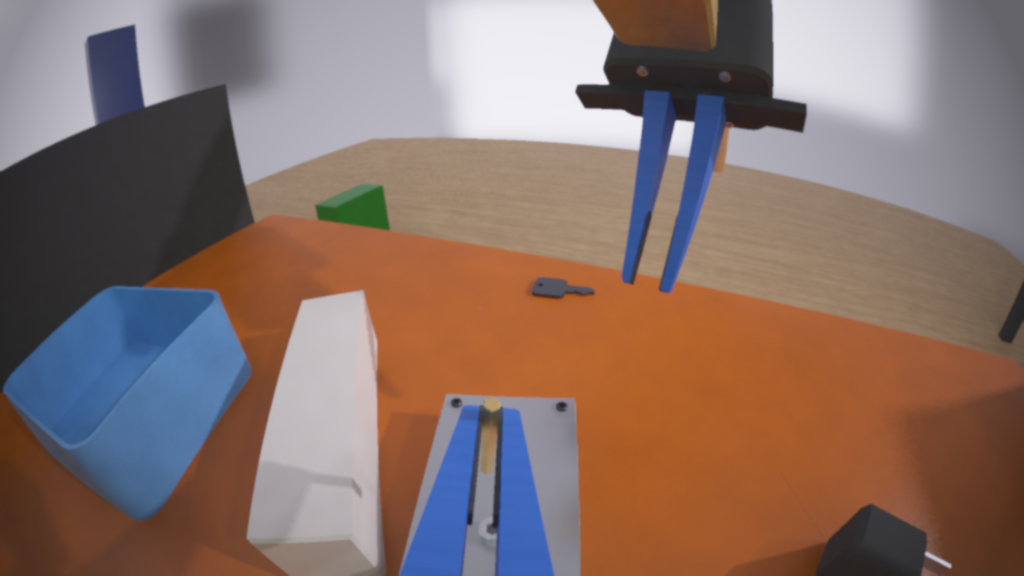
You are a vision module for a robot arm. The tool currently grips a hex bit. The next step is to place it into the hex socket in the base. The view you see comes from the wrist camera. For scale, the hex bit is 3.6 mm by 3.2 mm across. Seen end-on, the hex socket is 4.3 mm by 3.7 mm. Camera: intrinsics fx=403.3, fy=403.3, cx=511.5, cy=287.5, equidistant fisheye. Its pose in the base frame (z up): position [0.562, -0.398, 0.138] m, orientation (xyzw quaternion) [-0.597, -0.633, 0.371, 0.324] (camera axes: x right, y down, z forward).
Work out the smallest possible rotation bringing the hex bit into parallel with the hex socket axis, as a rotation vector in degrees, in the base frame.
[7, -9, 0]
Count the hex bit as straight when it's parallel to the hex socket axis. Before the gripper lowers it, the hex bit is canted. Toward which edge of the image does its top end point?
Right
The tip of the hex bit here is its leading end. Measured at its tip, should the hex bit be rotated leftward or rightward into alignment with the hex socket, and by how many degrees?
Rightward, 5°
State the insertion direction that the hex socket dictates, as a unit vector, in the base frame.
[0.00, 0.00, -1.00]
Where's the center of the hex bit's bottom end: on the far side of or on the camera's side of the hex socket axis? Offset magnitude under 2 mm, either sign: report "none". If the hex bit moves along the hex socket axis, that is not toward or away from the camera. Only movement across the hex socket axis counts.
far side
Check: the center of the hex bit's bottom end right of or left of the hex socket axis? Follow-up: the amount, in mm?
right, 1.1 mm
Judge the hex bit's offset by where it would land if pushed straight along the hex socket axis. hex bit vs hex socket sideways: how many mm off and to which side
1.1 mm, right
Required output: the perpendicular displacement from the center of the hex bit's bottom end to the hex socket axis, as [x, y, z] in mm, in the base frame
[4.4, 0.0, 0.0]
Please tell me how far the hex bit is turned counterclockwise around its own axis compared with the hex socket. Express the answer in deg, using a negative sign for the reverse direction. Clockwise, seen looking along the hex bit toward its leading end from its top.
3
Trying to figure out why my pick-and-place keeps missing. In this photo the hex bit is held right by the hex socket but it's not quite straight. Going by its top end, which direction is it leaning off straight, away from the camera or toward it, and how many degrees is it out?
Toward the camera, 10°
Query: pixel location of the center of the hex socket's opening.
(492, 528)
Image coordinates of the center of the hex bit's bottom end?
(486, 468)
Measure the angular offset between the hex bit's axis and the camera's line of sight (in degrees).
24 degrees
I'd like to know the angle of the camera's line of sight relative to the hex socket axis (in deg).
25 degrees
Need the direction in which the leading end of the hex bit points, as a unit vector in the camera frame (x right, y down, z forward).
[-0.08, 0.76, 0.65]
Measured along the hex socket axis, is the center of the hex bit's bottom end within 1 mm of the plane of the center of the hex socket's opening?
no
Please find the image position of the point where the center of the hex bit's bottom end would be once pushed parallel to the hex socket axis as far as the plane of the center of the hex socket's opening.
(493, 515)
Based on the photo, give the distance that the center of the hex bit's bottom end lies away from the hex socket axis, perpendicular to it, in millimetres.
4.4 mm
